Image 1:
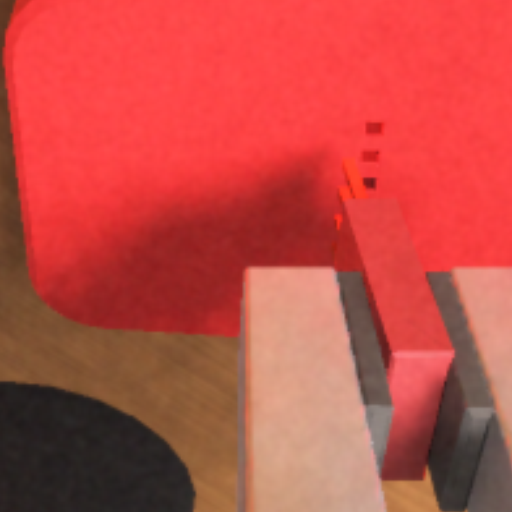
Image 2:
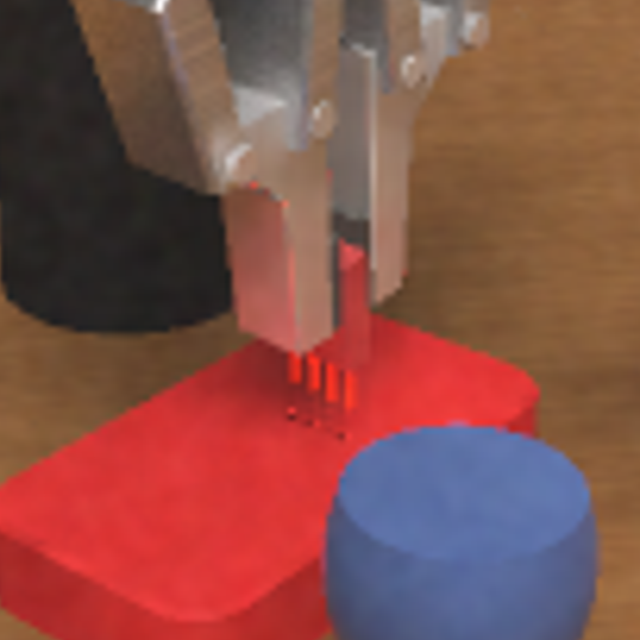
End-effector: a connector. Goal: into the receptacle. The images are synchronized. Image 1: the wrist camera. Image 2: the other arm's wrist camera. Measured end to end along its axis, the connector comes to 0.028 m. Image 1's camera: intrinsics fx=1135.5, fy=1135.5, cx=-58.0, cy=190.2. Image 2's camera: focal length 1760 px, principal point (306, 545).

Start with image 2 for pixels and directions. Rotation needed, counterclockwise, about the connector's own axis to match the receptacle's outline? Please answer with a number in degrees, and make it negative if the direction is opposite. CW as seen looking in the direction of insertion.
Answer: 1
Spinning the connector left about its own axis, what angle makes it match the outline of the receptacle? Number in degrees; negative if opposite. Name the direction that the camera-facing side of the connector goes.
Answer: -1
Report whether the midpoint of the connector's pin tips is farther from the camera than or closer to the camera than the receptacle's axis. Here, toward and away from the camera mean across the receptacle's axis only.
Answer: Farther
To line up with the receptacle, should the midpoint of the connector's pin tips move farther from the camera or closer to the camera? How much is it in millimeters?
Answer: Closer, 2.6 mm
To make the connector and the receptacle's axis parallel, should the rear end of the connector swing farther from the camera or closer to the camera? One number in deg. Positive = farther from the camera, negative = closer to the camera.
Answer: 8
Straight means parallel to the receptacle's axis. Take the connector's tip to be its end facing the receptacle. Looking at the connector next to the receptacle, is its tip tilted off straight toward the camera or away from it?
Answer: Its tip is tilted off away from the camera.
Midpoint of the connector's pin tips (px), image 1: (341, 205)
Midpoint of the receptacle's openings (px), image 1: (368, 171)
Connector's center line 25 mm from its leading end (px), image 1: (401, 394)
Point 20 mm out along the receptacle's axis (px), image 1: (383, 317)
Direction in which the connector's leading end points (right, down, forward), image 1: [0.09, -0.60, 0.79]
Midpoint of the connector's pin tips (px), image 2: (323, 393)
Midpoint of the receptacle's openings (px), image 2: (317, 425)
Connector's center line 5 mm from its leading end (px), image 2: (322, 367)
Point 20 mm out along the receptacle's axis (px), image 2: (318, 310)
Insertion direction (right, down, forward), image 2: [0.00, 0.82, 0.57]
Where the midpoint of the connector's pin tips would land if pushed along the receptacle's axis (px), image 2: (323, 417)
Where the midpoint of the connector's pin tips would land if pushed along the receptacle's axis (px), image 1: (339, 177)
